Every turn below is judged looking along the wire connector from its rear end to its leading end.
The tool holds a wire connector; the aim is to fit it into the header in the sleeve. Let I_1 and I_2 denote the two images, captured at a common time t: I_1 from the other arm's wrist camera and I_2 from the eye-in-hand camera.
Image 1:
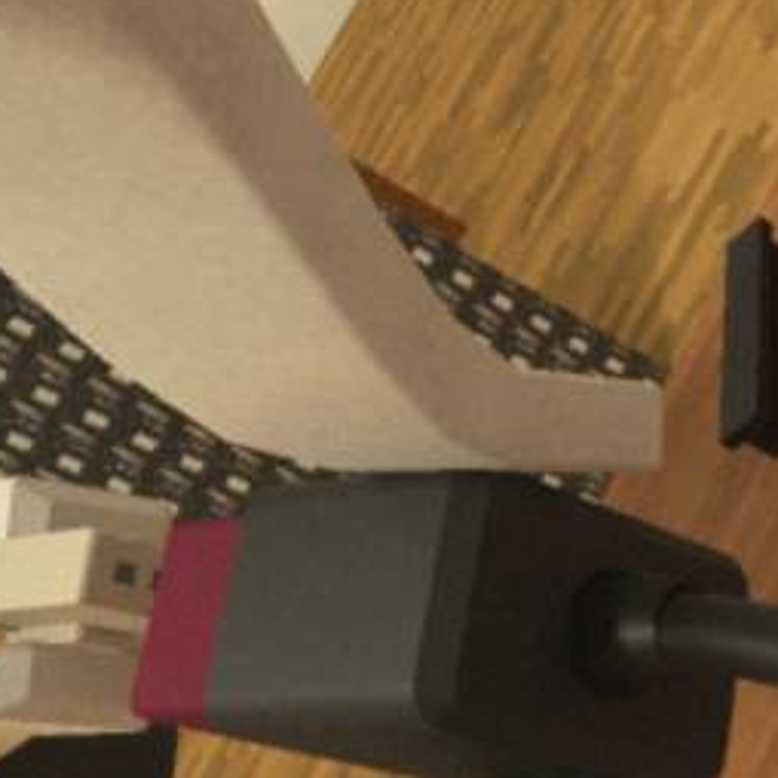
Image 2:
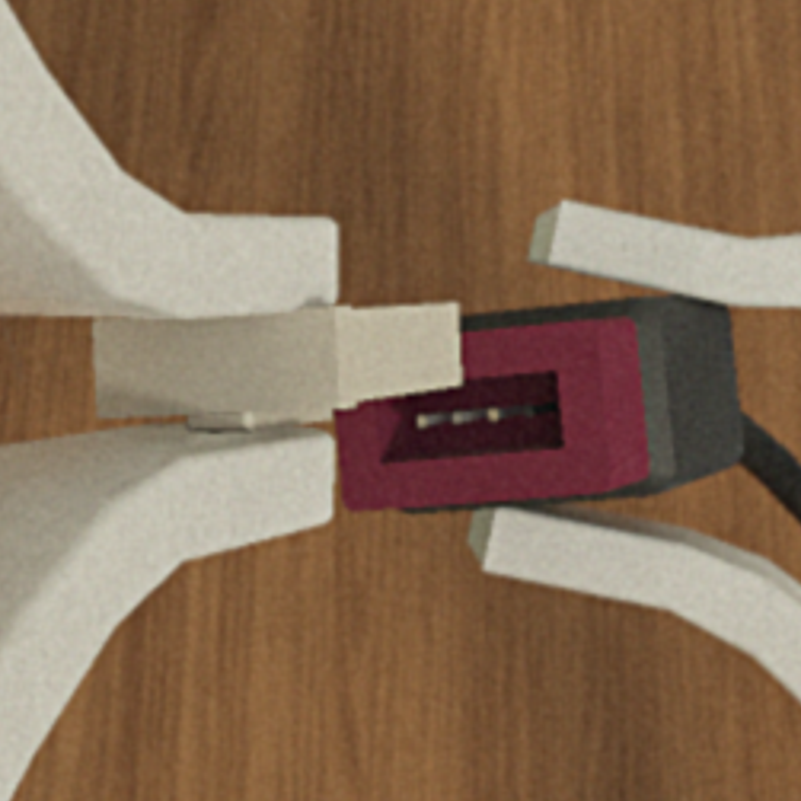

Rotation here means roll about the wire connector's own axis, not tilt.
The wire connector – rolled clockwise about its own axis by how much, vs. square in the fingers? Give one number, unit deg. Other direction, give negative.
-4

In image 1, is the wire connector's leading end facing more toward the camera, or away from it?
Toward
